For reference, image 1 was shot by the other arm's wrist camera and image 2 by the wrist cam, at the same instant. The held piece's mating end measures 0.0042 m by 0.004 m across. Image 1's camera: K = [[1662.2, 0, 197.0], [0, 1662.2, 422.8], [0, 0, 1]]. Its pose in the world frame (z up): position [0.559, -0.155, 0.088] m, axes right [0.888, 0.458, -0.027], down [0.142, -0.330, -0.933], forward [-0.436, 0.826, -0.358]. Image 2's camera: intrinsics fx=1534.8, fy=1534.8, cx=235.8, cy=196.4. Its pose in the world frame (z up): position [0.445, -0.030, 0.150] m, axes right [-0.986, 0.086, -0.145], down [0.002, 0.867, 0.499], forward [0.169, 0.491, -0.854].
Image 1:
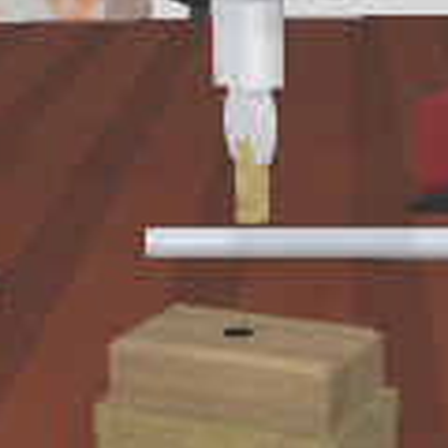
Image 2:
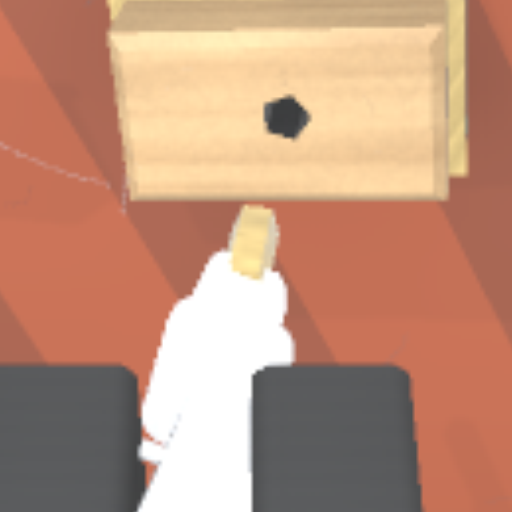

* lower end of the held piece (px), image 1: [253, 219]
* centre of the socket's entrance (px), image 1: [238, 332]
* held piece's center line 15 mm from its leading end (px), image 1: [249, 105]
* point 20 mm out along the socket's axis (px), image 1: [235, 185]
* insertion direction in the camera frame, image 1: [0.03, 0.93, 0.36]
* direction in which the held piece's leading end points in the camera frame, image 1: [0.04, 0.94, 0.35]
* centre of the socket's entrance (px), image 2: [285, 117]
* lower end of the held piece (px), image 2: [256, 223]
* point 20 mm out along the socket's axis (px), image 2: [257, 225]
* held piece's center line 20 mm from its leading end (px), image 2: [226, 356]
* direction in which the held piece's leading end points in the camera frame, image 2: [0.13, -0.50, 0.86]
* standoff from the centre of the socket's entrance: 15 mm
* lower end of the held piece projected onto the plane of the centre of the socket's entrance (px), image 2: [277, 144]
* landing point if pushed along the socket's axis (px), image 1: [254, 327]

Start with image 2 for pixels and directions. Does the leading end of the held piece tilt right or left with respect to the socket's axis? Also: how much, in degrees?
1° left

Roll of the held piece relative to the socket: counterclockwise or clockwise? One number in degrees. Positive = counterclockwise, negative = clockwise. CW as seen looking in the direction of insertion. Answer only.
-27

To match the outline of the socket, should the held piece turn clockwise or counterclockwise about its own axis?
counterclockwise

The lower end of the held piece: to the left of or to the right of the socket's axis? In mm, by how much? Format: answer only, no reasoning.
0 mm

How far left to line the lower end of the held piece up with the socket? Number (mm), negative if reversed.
0

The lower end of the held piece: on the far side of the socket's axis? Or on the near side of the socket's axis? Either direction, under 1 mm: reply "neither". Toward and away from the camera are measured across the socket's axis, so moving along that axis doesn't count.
far side
